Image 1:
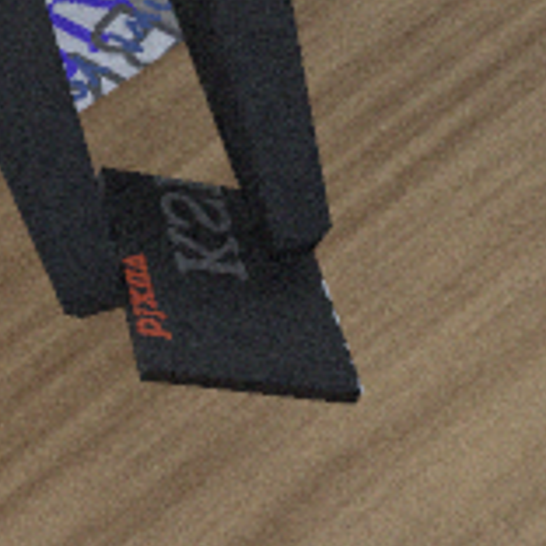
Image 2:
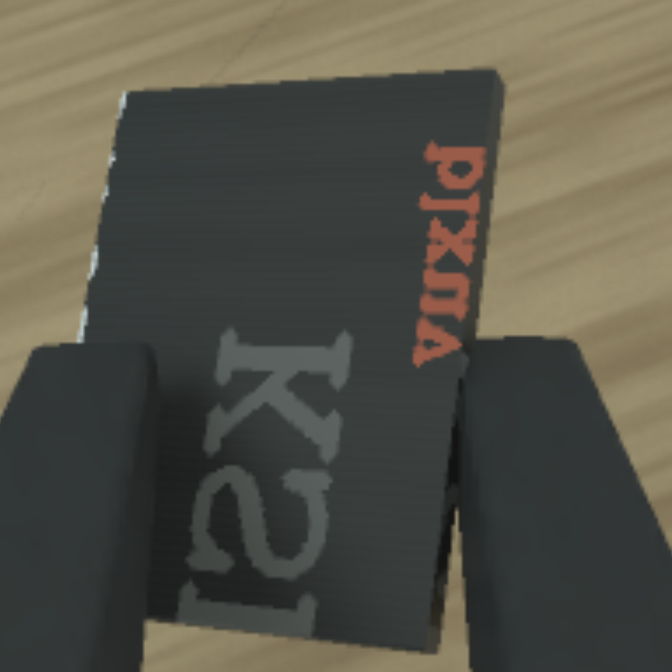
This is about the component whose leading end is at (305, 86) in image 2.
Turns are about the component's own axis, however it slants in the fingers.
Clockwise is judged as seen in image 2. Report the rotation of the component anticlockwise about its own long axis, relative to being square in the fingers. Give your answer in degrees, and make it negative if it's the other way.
23
